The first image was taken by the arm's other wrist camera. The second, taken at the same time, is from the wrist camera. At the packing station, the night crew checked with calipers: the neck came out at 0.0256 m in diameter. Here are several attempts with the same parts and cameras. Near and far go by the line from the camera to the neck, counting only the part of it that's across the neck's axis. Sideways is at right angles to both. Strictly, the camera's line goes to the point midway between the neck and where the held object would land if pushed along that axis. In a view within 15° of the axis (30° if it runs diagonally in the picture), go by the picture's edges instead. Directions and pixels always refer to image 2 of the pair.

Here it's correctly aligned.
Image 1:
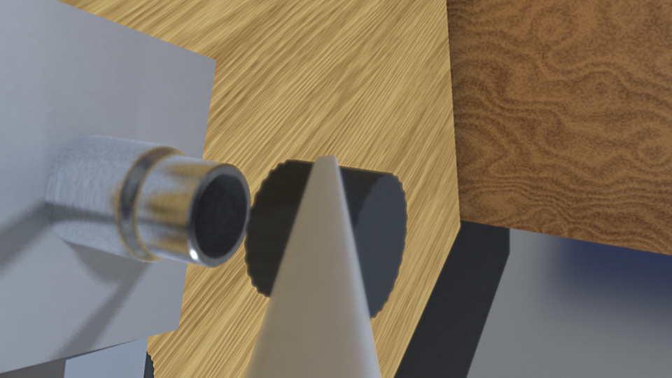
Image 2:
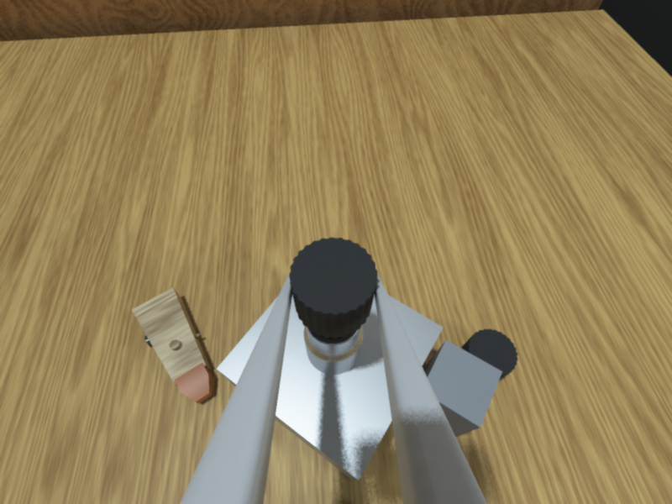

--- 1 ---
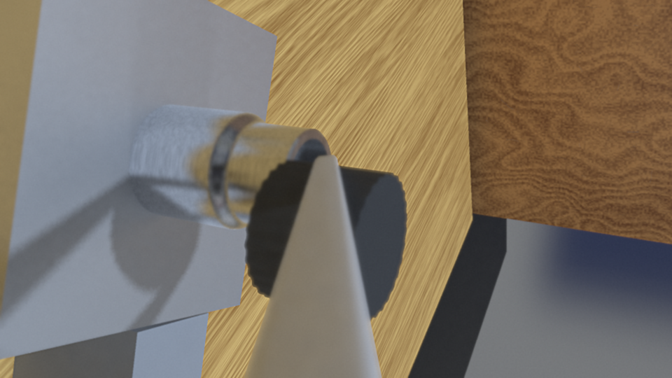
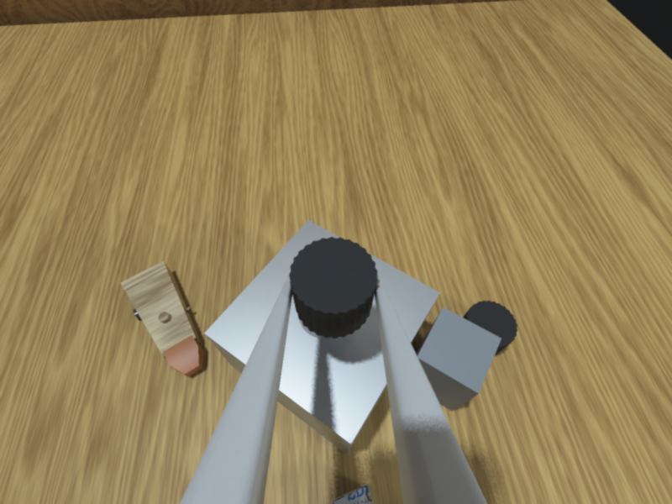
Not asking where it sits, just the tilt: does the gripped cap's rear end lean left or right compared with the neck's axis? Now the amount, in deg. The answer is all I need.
0°
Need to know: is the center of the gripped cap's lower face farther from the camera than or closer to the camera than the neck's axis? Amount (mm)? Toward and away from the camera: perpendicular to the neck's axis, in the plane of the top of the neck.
14.5 mm closer
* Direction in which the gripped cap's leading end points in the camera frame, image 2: [0.00, 0.53, 0.85]

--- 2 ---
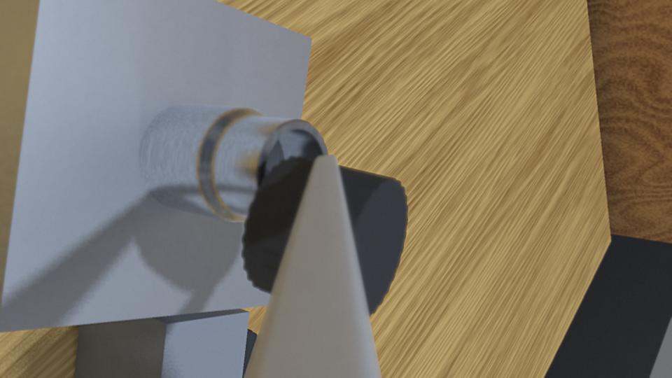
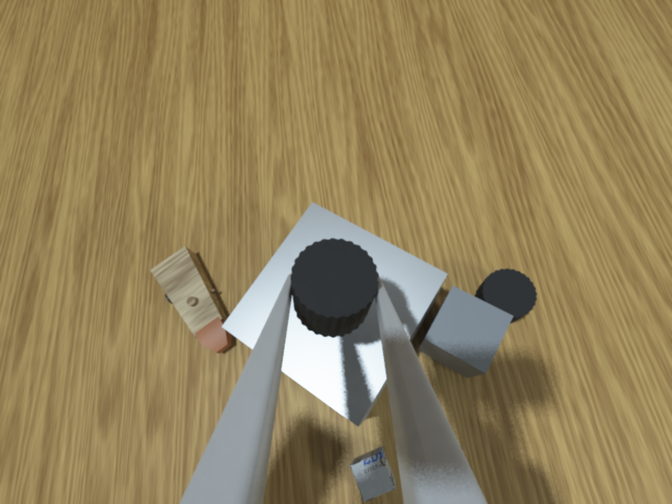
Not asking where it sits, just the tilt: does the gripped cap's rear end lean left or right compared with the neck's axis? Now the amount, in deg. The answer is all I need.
14° right
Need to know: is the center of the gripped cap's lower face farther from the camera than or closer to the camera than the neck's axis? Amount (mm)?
13.6 mm closer
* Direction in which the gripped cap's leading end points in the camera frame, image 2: [-0.06, 0.47, 0.88]

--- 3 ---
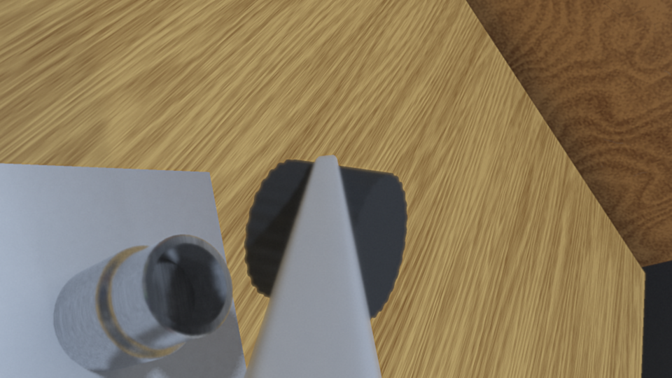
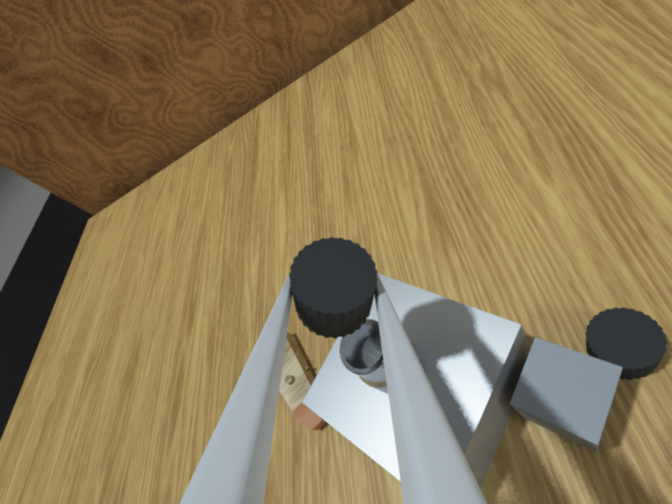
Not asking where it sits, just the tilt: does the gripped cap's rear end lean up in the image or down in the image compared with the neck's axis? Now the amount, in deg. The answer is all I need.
19° up
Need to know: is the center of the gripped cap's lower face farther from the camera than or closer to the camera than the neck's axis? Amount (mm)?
7.4 mm farther
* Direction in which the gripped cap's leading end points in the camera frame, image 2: [0.00, 0.53, 0.85]

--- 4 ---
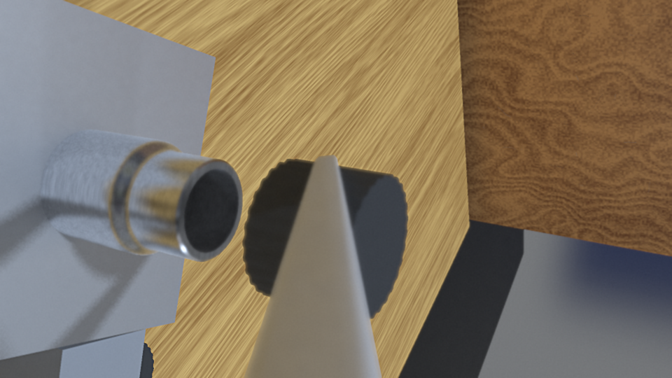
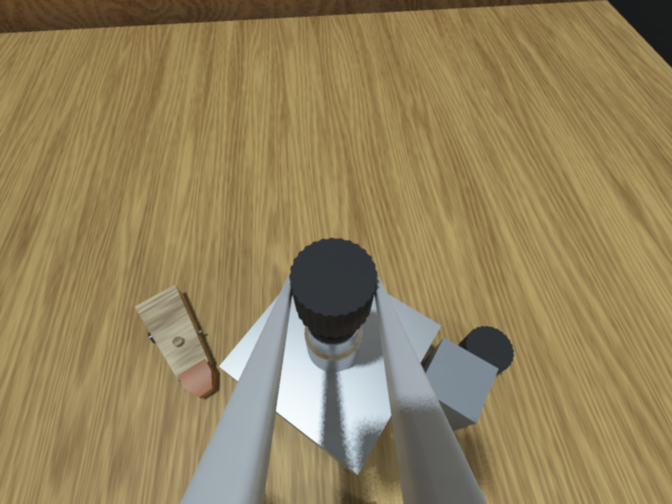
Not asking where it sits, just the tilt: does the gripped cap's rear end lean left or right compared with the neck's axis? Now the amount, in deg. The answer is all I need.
0°
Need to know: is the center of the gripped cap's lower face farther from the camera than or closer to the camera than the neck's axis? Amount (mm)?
0.3 mm closer
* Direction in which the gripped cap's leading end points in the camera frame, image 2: [0.00, 0.50, 0.87]
